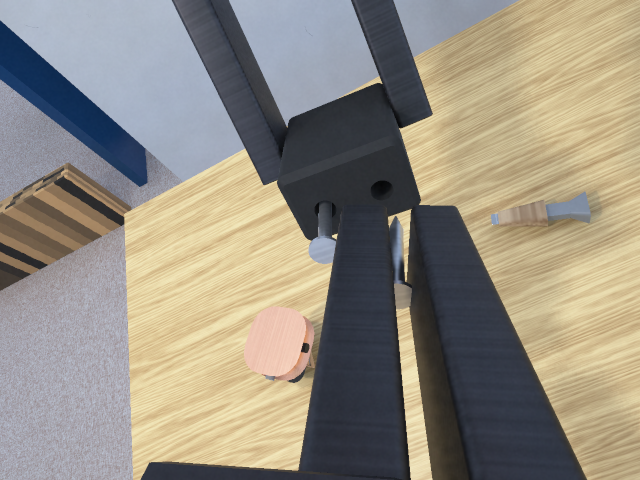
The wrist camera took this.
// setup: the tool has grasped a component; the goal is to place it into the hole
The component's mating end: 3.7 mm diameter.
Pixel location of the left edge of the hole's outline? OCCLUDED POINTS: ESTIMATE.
(370, 192)
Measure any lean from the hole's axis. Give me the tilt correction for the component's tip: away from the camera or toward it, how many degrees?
Away from the camera, 2.7°
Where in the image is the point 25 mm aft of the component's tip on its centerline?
(396, 284)
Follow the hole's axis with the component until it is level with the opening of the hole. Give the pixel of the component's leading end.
(392, 200)
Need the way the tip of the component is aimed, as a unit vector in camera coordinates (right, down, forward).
[0.11, -0.65, 0.76]
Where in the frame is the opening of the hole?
(381, 190)
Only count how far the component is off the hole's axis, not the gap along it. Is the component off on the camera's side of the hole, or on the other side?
the other side
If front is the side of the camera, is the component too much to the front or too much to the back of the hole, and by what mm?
Too much to the back, 3.9 mm.
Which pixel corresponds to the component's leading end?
(395, 216)
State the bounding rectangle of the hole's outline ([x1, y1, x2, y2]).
[370, 180, 393, 200]
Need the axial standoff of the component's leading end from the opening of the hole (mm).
8.0 mm
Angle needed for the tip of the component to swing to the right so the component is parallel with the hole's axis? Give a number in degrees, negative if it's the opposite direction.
-6.4
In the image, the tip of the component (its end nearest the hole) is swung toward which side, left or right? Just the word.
right
